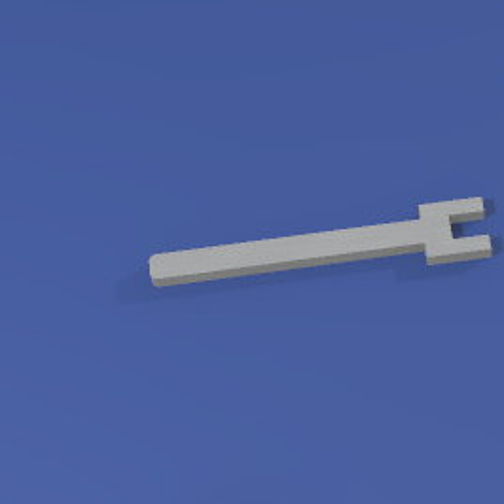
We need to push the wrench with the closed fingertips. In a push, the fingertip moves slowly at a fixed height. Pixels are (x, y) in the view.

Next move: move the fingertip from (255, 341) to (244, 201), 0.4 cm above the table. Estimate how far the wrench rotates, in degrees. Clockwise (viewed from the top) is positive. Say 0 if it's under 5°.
33
